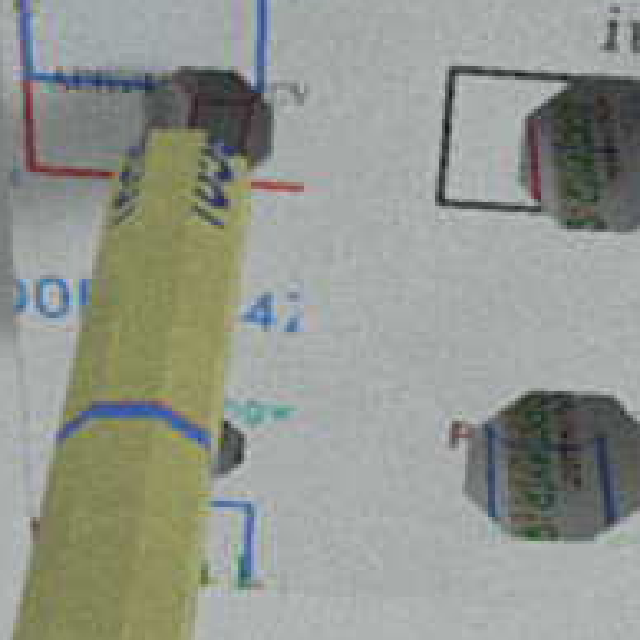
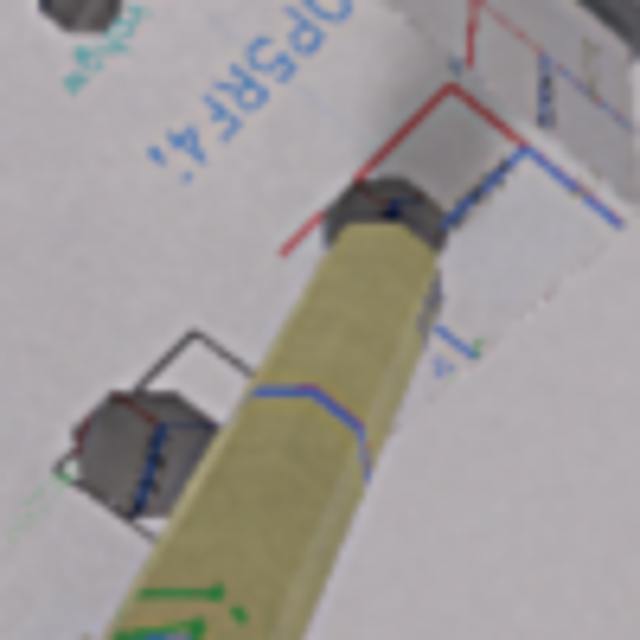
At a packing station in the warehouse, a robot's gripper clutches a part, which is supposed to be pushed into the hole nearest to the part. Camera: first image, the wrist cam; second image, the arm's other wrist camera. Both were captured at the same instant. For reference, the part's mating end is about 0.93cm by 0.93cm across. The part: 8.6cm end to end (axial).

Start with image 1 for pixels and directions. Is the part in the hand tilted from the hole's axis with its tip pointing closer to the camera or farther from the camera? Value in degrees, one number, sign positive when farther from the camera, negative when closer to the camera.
-10
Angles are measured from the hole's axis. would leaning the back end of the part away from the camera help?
no
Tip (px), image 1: (184, 182)
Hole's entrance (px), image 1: (207, 127)
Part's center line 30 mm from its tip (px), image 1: (127, 505)
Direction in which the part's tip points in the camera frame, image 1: [0.02, -0.72, 0.70]
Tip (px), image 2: (381, 280)
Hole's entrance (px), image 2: (383, 231)
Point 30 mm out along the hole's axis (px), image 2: (349, 466)
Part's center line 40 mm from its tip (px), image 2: (234, 577)
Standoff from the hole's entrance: 8.2 mm
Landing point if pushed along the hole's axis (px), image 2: (389, 225)
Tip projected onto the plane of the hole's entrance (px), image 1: (197, 127)
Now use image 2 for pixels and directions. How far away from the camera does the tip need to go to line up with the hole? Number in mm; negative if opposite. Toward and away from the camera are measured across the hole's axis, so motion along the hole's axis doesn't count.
0.7
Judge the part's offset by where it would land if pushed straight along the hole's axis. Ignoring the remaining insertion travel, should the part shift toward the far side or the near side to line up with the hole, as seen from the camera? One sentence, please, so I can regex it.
It should shift toward the far side.
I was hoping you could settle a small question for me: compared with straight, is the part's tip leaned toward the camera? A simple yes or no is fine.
No
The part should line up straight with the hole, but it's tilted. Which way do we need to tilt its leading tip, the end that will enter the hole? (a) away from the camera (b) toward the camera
b
